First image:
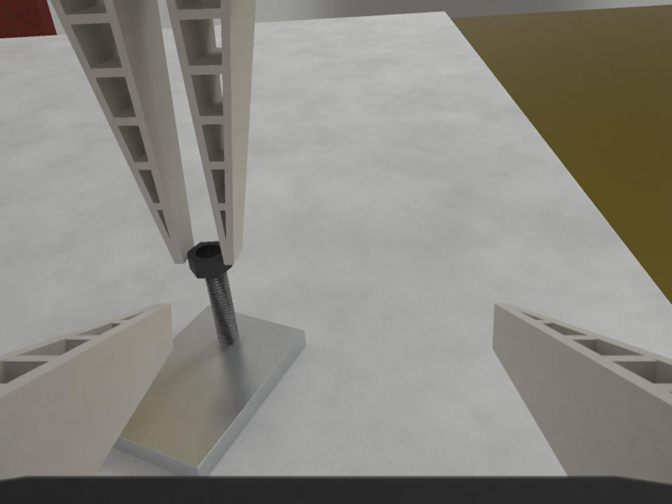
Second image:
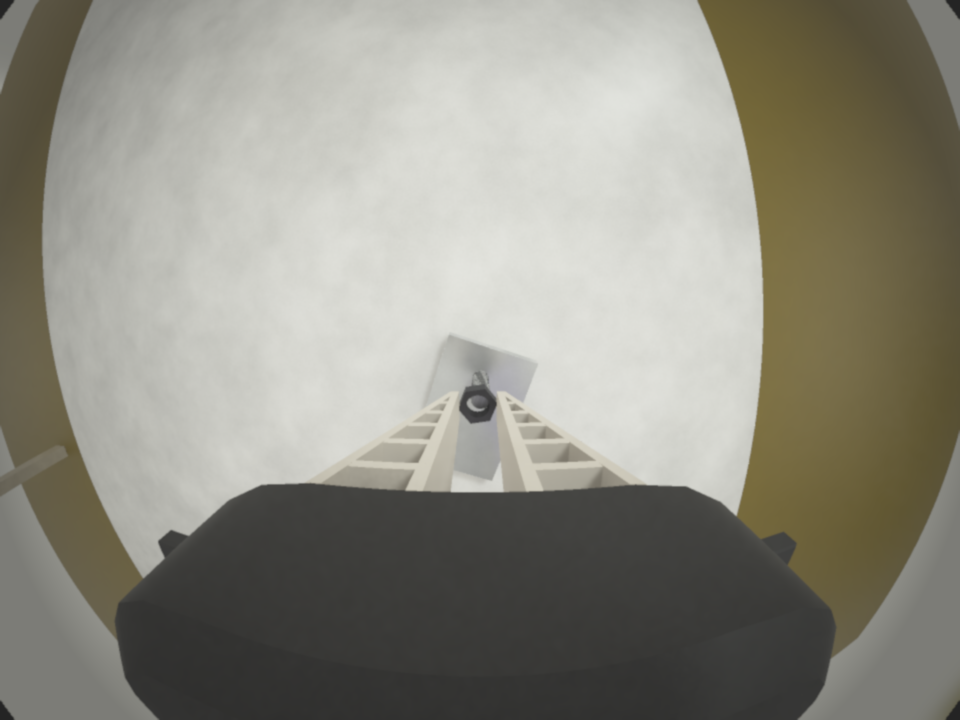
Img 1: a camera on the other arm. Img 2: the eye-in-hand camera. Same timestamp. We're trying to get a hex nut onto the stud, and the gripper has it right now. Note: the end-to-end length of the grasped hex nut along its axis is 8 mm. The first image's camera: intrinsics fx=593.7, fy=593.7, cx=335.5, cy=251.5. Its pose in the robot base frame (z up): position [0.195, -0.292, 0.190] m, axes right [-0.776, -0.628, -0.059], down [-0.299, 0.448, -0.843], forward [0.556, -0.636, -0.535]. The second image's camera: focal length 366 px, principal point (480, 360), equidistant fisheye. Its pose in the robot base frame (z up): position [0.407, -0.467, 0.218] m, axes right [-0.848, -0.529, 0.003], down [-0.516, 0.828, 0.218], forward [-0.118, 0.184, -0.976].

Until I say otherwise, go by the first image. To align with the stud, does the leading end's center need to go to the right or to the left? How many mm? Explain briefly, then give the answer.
Leading end at (211, 267), stud at (214, 269)
Gap along the axis ≈ 0.8 mm
Pushed straight on, it lands at (211, 269)
Its miss has a component of 3.2 px to the left
Scale that way ≈ 2.37 px/mm
Offset = 3.2 / 2.37 = 1.4 mm
Answer: 1.4 mm right
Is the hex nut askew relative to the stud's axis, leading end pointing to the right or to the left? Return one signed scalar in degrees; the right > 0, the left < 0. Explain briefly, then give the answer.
Leading end at (211, 267)
10 mm back along its center line: (207, 248)
If it were straight, that would be at (207, 248)
The difference has a component of 0.3 px to the right
At about 2.42 px/mm, that's 0.3 / 2.42 = 0.1 mm
Its rear end leans asin(0.1 / 10) = 1° that way, so its leading end points to the left
Answer: -1
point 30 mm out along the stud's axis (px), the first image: (202, 208)
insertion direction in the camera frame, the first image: [0.06, 0.84, 0.54]
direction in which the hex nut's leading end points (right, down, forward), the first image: [0.04, 0.84, 0.54]
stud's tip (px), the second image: (480, 400)
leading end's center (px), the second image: (477, 400)
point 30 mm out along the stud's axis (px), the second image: (480, 423)
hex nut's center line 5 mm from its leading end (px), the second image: (477, 404)
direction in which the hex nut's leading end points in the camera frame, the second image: [-0.02, -0.22, 0.98]
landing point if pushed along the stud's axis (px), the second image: (477, 400)
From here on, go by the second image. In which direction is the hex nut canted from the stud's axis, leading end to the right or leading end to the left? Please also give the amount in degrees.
1 deg left
